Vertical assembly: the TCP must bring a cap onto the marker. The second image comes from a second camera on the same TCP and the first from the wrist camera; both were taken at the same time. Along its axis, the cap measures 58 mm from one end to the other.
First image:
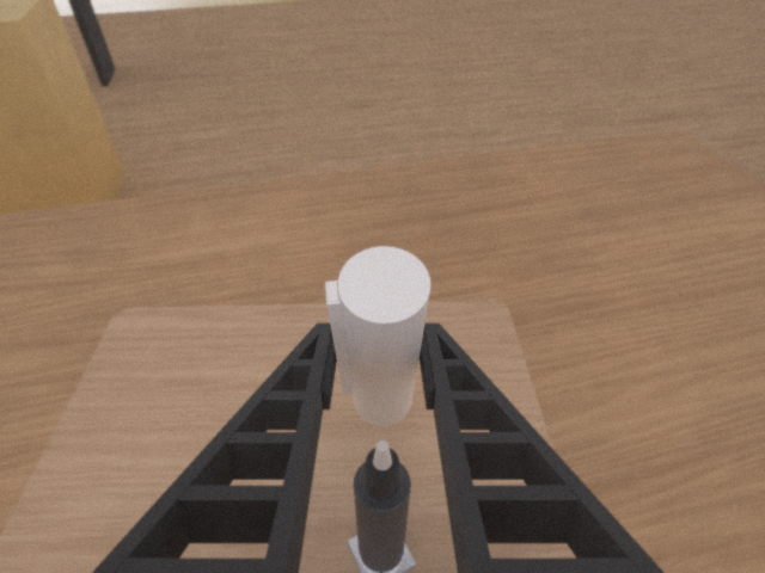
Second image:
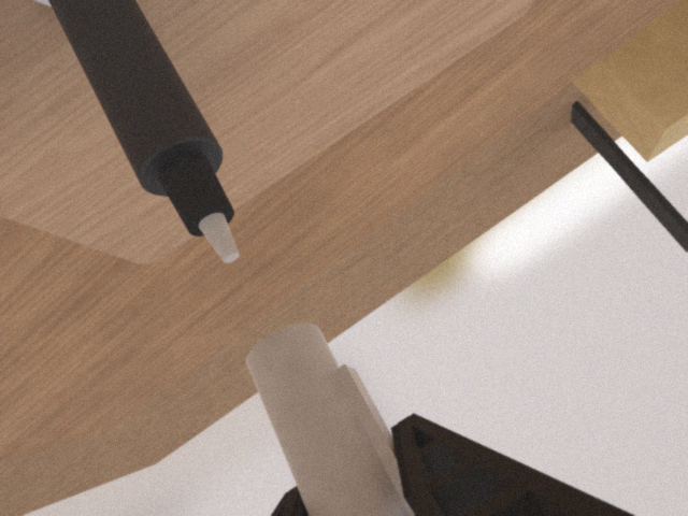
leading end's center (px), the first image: (382,397)
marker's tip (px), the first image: (382,445)
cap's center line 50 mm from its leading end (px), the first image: (383,305)
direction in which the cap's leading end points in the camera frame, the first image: [0.00, 0.52, 0.85]
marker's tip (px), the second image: (231,258)
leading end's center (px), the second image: (283,346)
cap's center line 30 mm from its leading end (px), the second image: (349,486)
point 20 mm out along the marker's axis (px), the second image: (274,338)
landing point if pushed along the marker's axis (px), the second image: (237,260)
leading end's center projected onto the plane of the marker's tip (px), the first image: (382,437)
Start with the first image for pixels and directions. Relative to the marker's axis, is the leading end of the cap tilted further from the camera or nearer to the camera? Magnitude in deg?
further, 13.9 degrees
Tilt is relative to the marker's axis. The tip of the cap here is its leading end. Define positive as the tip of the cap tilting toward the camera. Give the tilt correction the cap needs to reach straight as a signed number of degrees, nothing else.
13.9
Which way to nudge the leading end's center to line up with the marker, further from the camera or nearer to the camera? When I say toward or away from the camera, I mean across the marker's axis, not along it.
nearer
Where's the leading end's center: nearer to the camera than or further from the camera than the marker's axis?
further
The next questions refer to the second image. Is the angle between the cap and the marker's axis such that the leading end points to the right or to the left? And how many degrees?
right, 3.1 degrees
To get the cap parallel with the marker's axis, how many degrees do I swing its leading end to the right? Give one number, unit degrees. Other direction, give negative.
-3.1
